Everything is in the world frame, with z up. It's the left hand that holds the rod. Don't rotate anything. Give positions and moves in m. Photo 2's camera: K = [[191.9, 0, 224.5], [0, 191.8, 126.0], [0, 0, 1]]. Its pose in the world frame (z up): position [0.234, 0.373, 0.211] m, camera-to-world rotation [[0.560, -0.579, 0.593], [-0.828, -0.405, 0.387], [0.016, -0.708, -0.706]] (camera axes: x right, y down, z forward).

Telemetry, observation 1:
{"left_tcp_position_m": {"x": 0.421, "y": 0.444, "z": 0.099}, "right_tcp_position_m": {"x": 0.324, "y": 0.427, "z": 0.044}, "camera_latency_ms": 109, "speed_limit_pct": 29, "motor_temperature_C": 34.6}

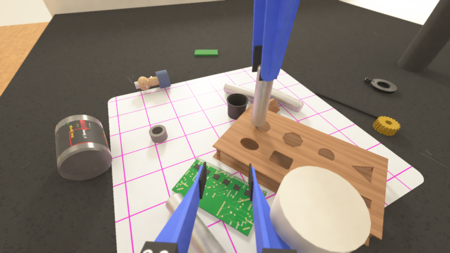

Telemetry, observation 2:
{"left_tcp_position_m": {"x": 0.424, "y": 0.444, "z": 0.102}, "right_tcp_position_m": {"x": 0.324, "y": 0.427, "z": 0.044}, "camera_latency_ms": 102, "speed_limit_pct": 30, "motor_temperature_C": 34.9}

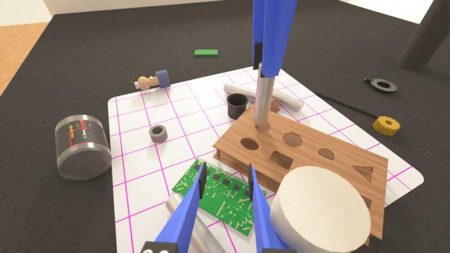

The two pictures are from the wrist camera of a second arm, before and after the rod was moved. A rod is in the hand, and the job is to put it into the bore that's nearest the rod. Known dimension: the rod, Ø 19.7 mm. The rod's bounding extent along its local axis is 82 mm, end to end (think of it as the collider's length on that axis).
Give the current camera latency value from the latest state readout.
102 ms
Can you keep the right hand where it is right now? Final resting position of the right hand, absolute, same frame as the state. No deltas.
{"x": 0.324, "y": 0.427, "z": 0.044}
